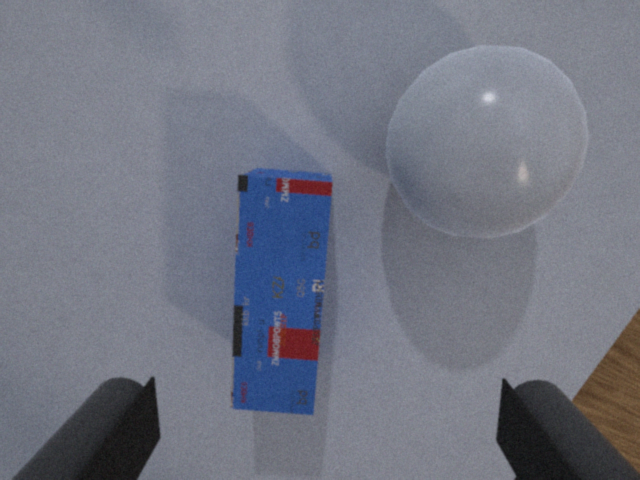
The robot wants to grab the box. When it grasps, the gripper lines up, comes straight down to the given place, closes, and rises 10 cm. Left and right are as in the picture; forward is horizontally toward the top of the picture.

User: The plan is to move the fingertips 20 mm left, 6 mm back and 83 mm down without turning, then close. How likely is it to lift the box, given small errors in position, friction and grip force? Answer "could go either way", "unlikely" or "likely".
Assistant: likely

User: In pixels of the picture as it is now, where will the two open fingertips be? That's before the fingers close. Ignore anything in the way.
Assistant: (191, 292) and (364, 292)

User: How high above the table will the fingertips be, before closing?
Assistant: 38 mm

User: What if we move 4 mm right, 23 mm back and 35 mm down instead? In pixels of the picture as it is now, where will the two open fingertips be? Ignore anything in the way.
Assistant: (224, 403) and (458, 405)

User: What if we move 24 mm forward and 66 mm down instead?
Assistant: (226, 229) and (428, 229)

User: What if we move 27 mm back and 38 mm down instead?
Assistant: (212, 410) and (439, 411)

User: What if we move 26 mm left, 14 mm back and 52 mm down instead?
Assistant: (146, 347) and (354, 348)

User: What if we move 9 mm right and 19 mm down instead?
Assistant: (225, 361) and (506, 362)

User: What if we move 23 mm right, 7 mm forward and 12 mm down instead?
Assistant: (274, 349) and (582, 350)
